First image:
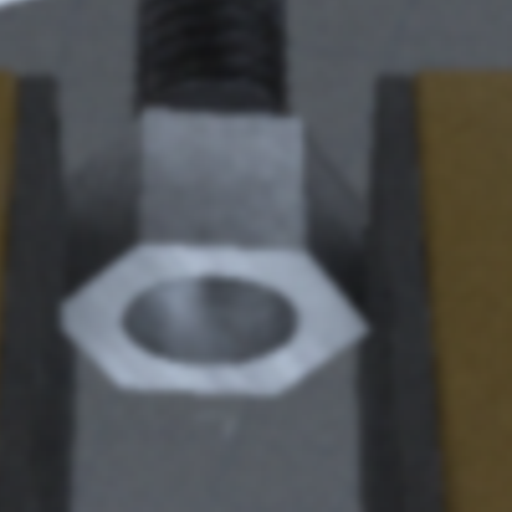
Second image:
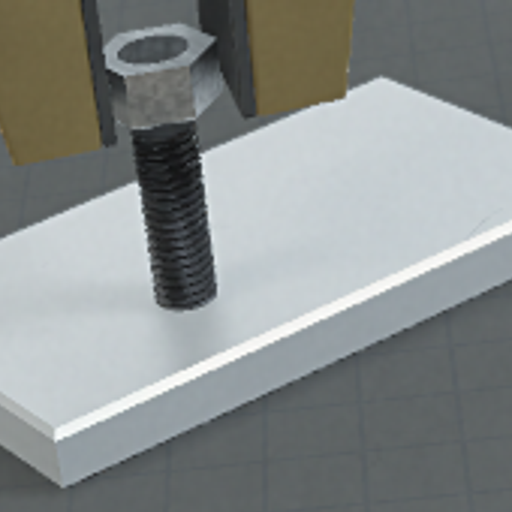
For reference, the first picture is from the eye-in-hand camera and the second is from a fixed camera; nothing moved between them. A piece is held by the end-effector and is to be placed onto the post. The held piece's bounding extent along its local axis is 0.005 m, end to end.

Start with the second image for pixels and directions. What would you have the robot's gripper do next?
It's lined up and straight, so push it straight on.
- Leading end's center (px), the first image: (211, 183)
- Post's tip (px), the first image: (211, 133)
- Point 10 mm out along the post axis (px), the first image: (210, 408)
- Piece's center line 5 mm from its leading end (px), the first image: (210, 319)
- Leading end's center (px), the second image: (160, 104)
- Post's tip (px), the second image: (163, 124)
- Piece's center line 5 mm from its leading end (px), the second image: (153, 50)
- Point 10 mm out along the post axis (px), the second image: (148, 15)
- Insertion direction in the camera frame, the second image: [0.17, 0.80, 0.58]
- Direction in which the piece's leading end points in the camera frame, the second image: [0.17, 0.79, 0.58]
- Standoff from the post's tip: 0.0019 m
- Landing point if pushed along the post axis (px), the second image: (163, 124)
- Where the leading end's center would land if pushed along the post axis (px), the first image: (211, 135)
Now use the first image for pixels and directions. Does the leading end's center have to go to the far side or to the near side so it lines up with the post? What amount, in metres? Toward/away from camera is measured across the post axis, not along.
Near side, 0.0001 m
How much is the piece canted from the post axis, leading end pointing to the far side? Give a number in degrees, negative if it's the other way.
0
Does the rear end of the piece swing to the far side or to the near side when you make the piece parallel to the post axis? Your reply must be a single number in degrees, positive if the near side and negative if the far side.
0
